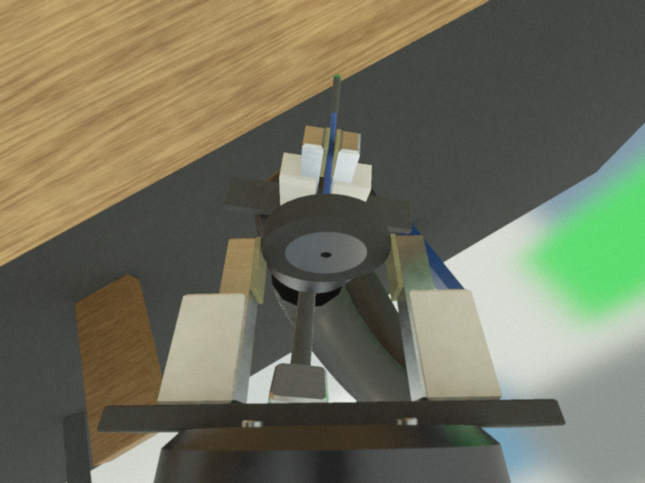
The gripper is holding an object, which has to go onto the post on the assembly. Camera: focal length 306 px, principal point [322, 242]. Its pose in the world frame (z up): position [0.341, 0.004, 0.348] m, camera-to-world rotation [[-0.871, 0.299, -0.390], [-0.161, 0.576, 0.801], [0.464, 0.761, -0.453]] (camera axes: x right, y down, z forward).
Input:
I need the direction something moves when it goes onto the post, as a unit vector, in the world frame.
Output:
[-0.53, 0.00, -0.85]
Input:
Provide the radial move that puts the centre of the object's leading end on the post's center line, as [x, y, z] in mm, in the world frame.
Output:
[0.9, 0.5, -0.5]
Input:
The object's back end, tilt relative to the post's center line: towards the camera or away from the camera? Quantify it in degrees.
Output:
away, 4°
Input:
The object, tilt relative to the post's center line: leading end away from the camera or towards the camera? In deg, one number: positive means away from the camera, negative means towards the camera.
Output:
-4
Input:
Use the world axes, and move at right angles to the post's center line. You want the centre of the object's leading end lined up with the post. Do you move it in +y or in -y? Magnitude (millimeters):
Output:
+y, 0.5 mm
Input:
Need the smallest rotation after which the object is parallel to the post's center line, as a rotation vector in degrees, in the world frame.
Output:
[3, 5, -2]
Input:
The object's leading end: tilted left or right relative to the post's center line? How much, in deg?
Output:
left, 5°
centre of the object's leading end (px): [325, 232]
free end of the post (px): [326, 193]
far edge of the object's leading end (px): [322, 261]
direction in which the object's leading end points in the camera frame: [-0.01, -0.84, 0.54]
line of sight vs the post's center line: 44°
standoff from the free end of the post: 22.3 mm
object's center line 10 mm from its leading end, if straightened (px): [323, 253]
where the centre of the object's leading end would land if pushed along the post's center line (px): [329, 192]
